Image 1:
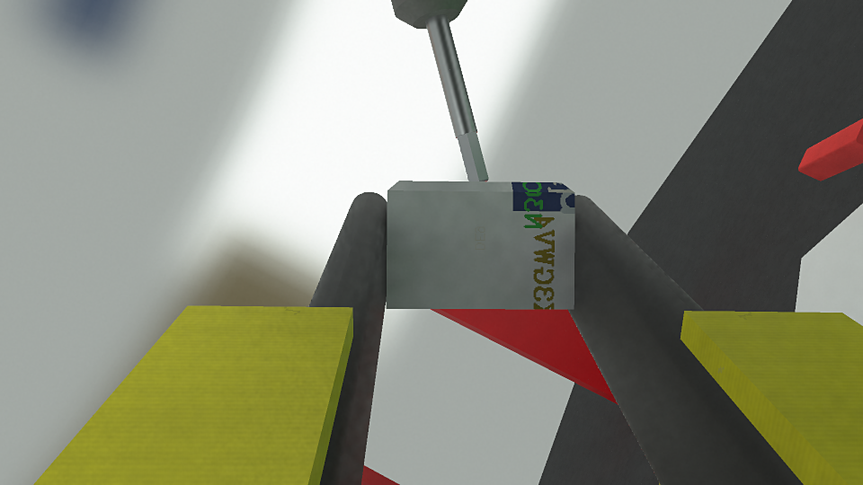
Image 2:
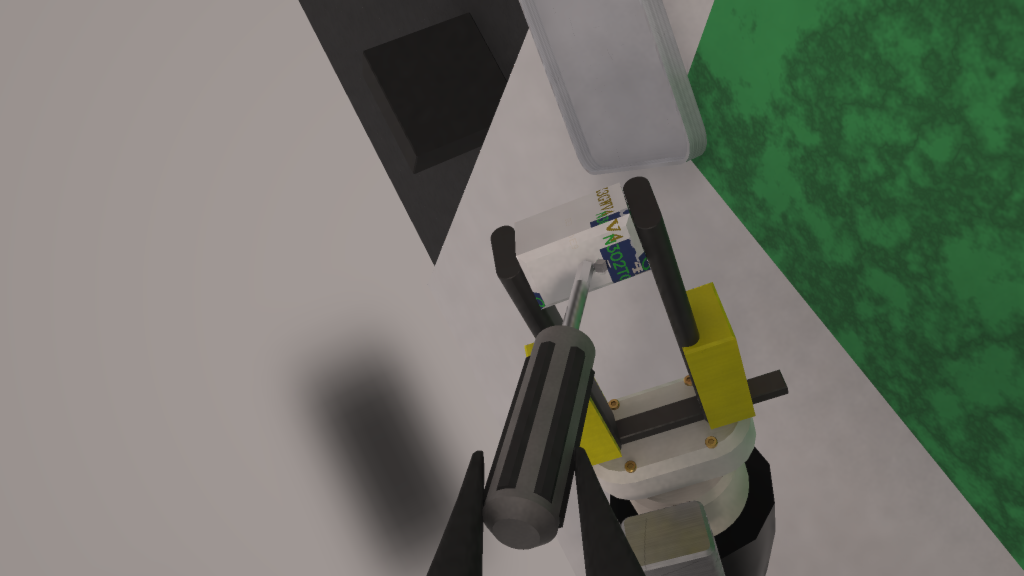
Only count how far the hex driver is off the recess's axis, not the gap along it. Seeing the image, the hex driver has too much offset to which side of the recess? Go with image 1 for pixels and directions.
The left

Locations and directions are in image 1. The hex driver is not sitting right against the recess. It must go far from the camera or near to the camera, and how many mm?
Near to the camera, by 1.8 mm.

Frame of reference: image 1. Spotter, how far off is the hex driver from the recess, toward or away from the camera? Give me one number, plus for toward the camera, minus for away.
-1.8 mm

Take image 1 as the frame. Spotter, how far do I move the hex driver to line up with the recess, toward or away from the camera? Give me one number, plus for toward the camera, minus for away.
+1.8 mm

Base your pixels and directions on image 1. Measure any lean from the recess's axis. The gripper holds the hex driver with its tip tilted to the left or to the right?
The tip is tilted to the right.

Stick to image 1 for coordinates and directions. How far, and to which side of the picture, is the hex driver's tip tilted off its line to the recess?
15° to the right

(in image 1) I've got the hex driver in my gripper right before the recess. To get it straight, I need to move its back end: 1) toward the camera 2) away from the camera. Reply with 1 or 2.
2

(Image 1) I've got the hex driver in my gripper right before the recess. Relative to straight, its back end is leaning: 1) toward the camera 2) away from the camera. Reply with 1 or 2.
1

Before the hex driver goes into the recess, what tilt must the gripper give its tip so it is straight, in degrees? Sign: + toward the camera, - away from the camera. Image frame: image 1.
+2°
